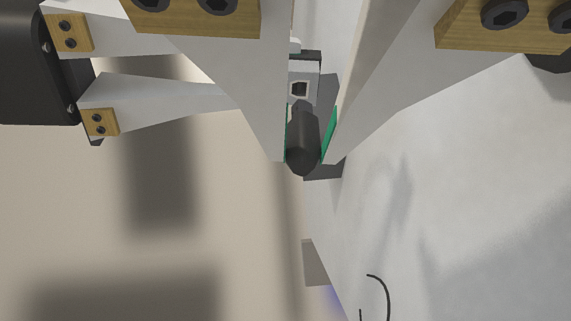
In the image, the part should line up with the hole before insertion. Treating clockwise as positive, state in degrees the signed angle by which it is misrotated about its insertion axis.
+31°
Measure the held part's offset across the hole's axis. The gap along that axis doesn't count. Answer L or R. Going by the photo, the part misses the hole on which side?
R
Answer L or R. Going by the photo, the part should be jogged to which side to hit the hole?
L
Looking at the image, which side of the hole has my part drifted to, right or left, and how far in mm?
Right, 1 mm
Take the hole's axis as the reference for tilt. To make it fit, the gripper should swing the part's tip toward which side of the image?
Right
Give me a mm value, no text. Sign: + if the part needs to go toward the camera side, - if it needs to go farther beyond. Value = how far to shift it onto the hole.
-2
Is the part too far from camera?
No
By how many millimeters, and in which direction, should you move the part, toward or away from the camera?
2 mm away from the camera
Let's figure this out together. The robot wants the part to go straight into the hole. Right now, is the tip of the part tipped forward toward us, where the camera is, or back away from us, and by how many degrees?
Forward toward us, 9 degrees.
